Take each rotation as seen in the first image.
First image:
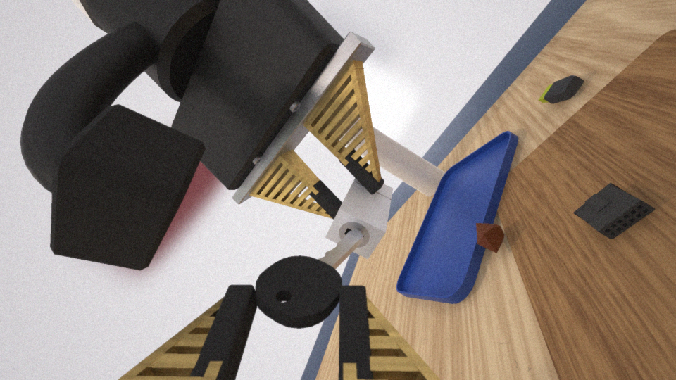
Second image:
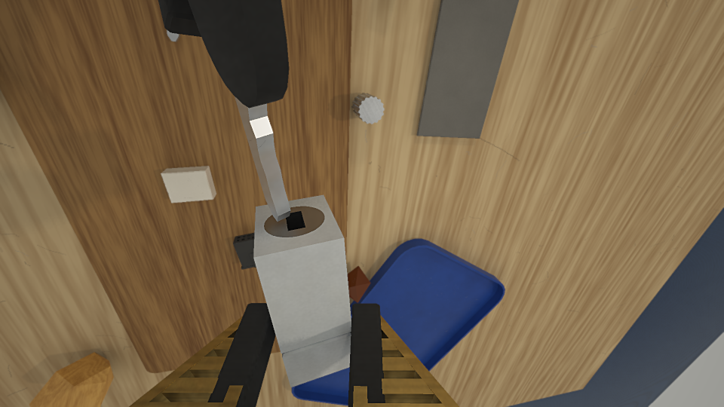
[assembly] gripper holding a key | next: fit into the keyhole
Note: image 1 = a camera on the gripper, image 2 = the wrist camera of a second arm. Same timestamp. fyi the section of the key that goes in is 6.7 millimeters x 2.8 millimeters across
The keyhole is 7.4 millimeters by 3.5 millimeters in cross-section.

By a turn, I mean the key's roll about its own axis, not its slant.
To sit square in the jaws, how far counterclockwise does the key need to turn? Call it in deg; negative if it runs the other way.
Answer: 6.9
